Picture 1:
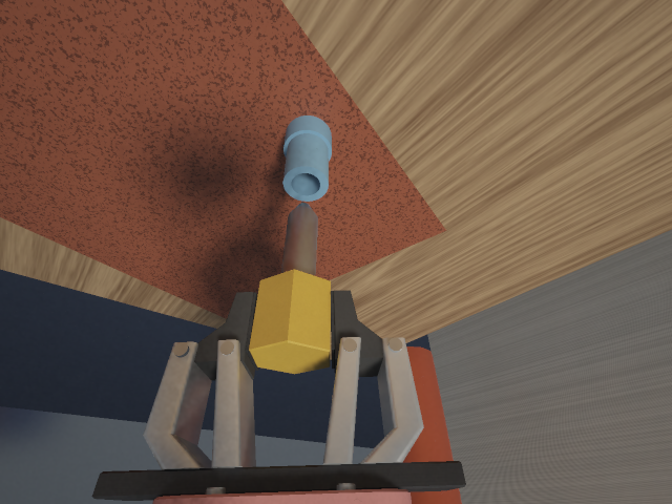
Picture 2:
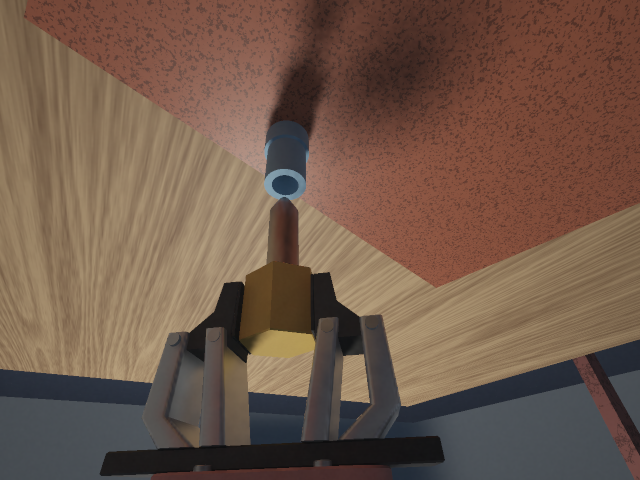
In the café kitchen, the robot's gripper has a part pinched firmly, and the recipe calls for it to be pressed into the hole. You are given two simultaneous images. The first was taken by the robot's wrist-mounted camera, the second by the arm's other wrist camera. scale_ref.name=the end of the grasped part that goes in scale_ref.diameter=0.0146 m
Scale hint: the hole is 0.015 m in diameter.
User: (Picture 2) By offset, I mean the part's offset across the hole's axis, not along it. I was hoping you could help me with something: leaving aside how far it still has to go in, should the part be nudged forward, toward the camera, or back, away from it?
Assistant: back
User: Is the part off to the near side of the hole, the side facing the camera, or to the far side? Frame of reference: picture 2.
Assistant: near
